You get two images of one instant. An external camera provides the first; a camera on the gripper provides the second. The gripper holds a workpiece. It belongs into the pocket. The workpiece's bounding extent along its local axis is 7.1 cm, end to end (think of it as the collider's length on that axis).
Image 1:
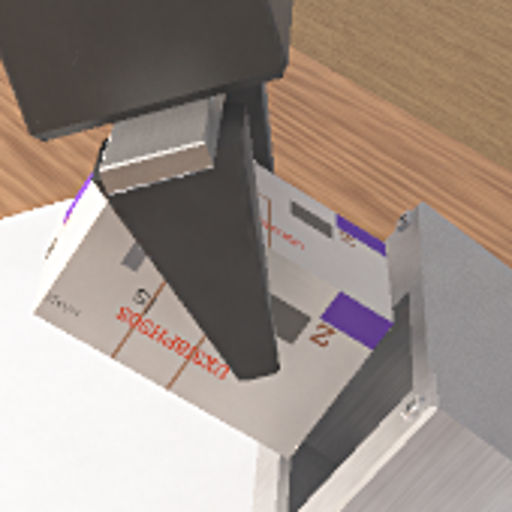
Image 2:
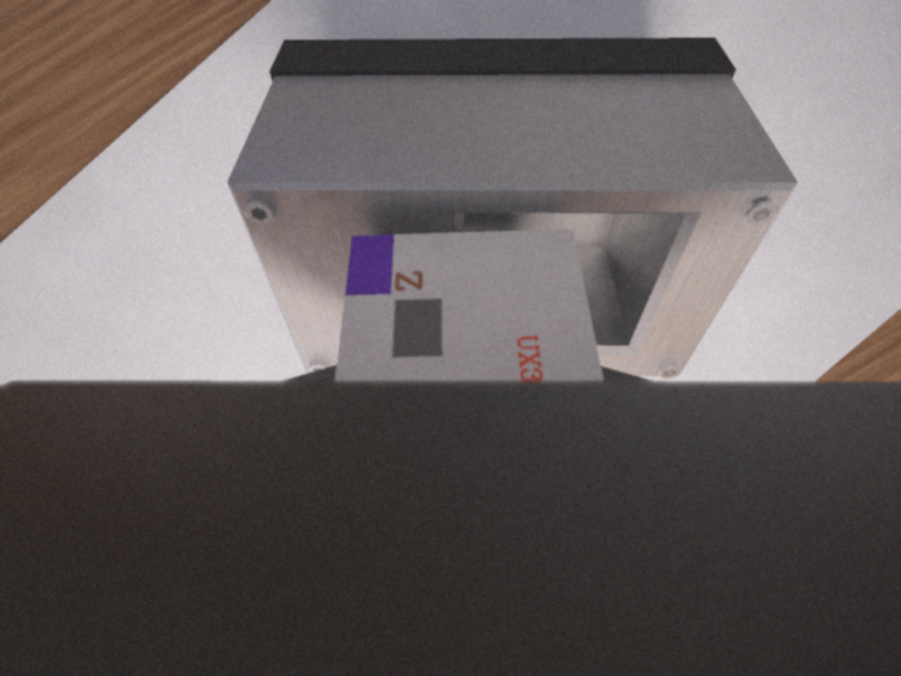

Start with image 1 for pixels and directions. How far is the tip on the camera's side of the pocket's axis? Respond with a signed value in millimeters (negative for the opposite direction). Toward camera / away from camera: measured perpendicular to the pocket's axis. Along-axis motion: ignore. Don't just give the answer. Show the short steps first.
Image 1: tip at [338, 349], pocket at [342, 410]
Image 2: tip at [462, 299], pocket at [558, 294]
Let g be the gap along the axis, d the offset away from image 1's camera, and s the offset downward in image 1
s ≈ -11.4 mm
In image 1 it looks 9.7 mm out along the axis: 0.95 g + 0.3 d = 9.7
In image 2 it looks -22.1 mm across the axis (right is positive): -0.99 d + 0.15 s = -22.1
Solving: g = 3.7 mm, d = 20.6 mm
So: -20.6
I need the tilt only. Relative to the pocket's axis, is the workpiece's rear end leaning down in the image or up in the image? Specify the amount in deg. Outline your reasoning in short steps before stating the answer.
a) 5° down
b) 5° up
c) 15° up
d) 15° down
Tip at [338, 349]
50 mm back along its center line: [165, 246]
If it were straight, that would be at [175, 231]
The difference has a component of 17.8 px down in the image
At about 4.19 px/mm, that's 17.8 / 4.19 = 4.2 mm
Its rear end leans asin(4.2 / 50) = 5° that way, so its tip points up in the image
So: a
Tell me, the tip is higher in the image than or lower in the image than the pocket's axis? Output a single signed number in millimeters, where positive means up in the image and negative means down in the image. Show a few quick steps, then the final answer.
Tip at [338, 349], pocket at [342, 410]
Gap along the axis ≈ 3.8 mm
Pushed straight in, it lands at [350, 358]
Its miss has a component of 47.0 px up in the image
Scale that way ≈ 4.13 px/mm
Offset = 47.0 / 4.13 = 11.4 mm
So: 11.4
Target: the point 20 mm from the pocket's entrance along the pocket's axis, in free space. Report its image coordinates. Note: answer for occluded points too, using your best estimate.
[276, 363]
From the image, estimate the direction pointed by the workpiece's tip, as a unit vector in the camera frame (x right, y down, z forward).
[0.82, 0.47, 0.31]
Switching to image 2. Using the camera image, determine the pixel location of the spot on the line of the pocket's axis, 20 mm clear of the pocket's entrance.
[568, 362]
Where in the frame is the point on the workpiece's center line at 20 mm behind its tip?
[465, 373]
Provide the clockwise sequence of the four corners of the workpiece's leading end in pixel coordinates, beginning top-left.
[351, 235], [572, 228], [544, 346], [381, 350]
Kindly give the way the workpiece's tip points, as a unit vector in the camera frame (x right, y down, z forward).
[-0.02, -0.84, 0.54]
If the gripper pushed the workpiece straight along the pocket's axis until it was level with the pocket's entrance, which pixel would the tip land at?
[462, 287]
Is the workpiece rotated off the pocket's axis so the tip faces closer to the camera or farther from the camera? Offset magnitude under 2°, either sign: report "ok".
Closer
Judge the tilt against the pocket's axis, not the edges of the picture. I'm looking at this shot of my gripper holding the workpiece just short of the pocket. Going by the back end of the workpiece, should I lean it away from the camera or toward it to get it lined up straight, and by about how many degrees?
Toward the camera, 5°
